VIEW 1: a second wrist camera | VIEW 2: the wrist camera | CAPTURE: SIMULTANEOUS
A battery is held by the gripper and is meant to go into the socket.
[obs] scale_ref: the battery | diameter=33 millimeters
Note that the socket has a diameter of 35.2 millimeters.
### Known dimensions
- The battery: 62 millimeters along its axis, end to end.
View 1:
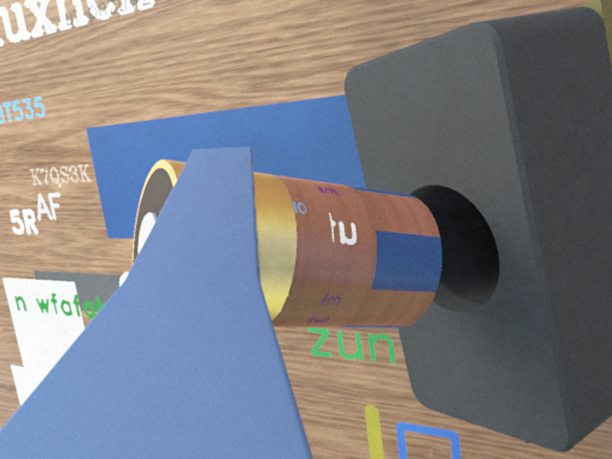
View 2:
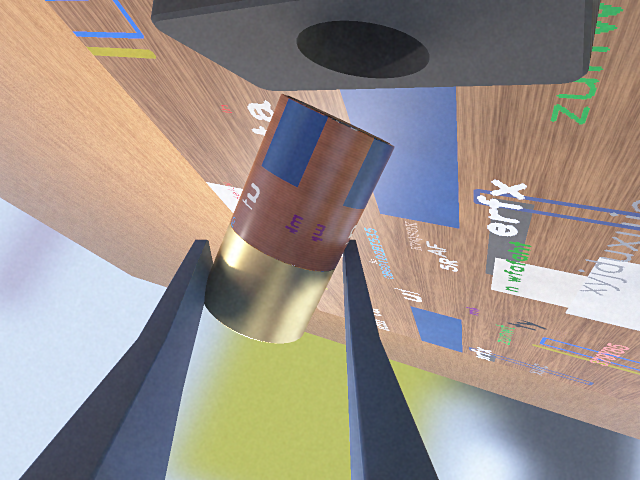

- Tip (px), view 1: (397, 260)
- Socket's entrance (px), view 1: (443, 249)
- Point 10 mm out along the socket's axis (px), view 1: (417, 260)
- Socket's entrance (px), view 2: (362, 53)
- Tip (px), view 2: (339, 119)
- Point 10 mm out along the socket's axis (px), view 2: (356, 91)
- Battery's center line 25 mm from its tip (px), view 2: (301, 203)
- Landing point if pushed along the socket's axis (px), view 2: (349, 51)
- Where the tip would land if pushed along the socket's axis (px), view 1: (447, 239)

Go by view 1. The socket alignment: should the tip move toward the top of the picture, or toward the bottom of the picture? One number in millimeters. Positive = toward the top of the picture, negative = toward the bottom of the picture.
-2.0

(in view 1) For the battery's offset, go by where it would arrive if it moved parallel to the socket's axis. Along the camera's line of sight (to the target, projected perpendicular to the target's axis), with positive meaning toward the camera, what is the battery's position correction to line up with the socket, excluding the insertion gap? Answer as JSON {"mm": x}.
{"mm": -2.6}

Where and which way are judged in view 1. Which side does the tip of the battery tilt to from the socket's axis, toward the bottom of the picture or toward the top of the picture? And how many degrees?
21° down

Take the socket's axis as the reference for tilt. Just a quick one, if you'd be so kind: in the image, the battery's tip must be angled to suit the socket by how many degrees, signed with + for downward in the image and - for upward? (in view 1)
-21°

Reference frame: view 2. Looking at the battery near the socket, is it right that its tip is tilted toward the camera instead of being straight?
Yes

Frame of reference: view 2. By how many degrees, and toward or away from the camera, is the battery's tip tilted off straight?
15 degrees, toward the camera.
